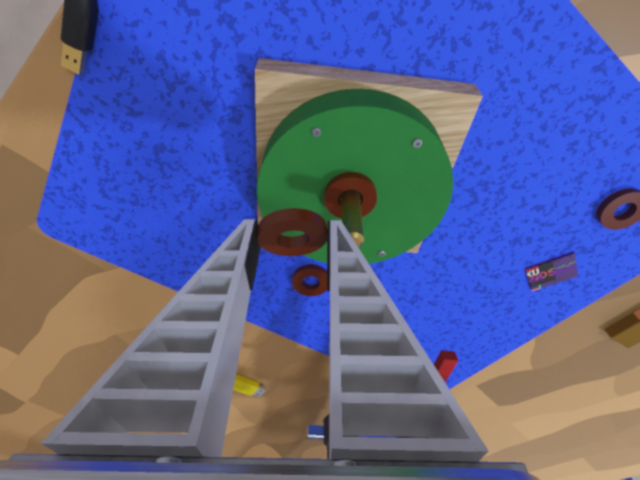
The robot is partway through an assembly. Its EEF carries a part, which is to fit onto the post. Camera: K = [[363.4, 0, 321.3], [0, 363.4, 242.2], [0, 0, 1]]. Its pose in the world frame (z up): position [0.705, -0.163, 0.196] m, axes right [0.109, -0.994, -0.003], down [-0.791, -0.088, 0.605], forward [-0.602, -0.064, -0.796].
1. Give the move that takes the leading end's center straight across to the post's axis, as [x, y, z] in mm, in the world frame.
[-15.5, -27.8, -1.9]
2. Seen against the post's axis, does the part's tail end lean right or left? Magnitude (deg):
Right, 6°
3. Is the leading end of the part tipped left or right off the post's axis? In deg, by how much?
Left, 6°
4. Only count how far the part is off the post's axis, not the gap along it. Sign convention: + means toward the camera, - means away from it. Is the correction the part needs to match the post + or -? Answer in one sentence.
The correction is -.
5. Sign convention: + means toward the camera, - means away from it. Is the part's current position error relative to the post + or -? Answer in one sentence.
The error is +.
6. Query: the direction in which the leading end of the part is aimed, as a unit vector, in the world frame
[0.37, 0.13, -0.92]
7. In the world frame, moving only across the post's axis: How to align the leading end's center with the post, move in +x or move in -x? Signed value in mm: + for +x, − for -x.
-15.5
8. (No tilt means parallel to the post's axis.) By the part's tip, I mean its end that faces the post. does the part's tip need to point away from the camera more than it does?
yes
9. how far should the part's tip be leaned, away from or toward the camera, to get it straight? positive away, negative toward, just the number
+16°
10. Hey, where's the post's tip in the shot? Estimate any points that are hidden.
(353,242)
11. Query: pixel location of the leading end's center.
(292,227)
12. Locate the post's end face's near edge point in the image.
(354,237)
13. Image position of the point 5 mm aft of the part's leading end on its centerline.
(293,238)
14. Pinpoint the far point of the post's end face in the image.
(353,247)
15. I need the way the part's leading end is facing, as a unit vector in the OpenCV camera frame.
[-0.08, -0.86, 0.50]
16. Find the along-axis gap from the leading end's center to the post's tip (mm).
11.0 mm
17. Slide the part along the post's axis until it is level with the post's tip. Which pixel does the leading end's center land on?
(294,210)
